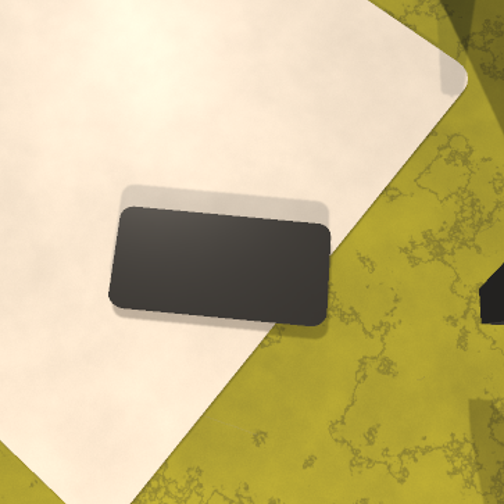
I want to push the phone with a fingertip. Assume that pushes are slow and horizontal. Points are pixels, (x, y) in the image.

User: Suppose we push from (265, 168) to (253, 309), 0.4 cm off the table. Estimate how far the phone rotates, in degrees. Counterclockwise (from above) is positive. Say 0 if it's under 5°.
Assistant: -43
